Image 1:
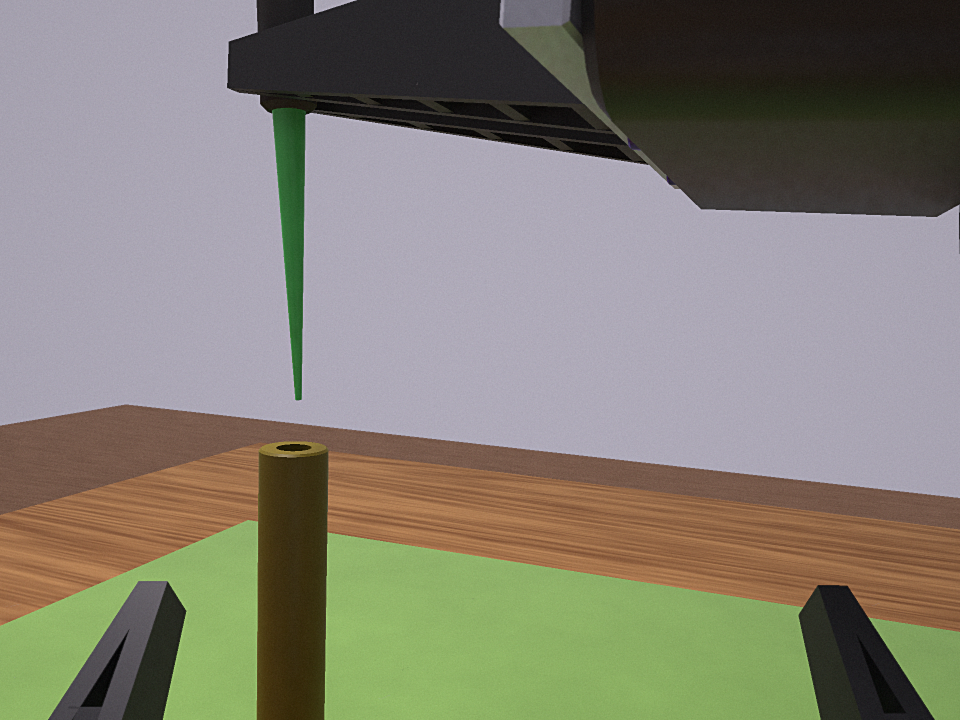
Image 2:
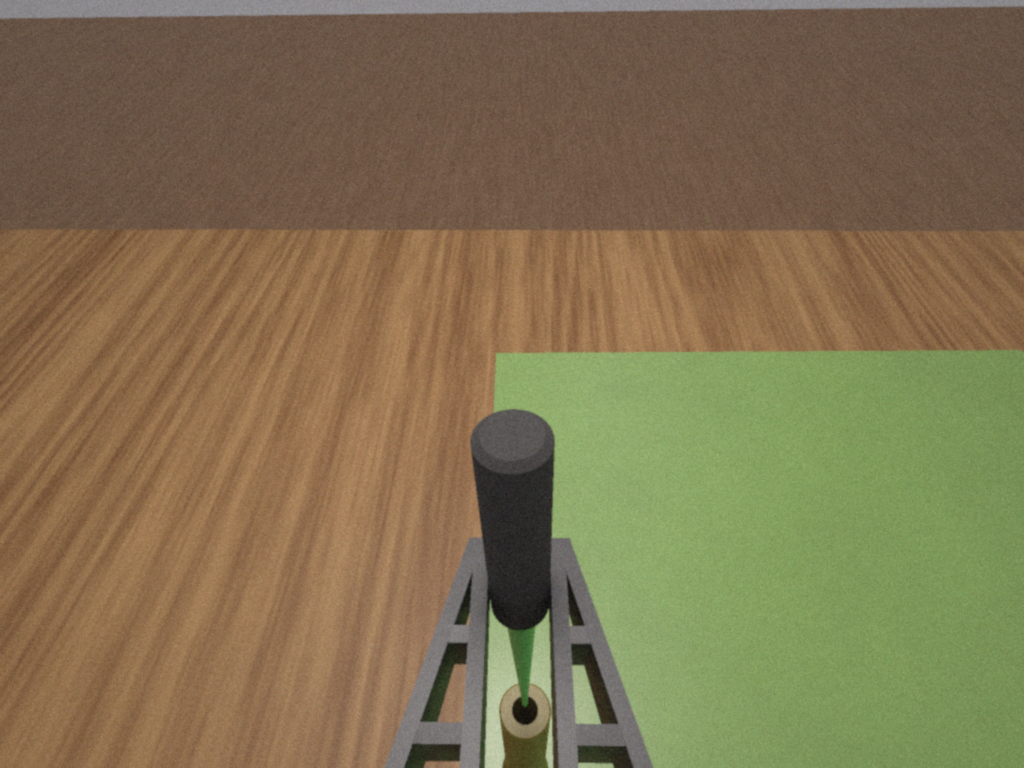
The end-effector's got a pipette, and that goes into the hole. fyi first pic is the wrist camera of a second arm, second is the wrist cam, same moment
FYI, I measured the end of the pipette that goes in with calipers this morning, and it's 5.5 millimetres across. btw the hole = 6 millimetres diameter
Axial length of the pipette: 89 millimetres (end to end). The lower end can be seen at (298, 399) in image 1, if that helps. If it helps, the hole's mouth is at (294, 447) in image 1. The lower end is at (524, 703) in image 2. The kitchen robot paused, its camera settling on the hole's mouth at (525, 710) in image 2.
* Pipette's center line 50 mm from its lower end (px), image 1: (288, 102)
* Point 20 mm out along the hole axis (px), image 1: (295, 332)
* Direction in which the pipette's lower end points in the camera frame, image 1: [0.01, 1.00, 0.10]
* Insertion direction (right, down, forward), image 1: [-0.03, 0.99, 0.10]
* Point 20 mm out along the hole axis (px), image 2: (524, 683)
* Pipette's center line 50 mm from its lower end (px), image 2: (520, 599)
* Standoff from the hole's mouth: 8.4 mm
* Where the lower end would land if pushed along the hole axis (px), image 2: (525, 714)
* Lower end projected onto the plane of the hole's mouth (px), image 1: (297, 448)

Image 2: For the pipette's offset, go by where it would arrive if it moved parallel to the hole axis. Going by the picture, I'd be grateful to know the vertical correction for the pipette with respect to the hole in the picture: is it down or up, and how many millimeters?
Up, 0.8 mm

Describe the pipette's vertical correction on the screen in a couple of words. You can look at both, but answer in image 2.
Move it up

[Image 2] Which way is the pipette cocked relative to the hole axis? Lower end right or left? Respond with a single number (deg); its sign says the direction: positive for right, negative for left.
1

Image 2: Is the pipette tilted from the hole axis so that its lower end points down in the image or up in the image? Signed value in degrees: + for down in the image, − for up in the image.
2

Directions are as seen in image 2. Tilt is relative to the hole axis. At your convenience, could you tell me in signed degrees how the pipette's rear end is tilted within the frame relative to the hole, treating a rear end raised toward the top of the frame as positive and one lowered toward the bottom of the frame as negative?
+2°
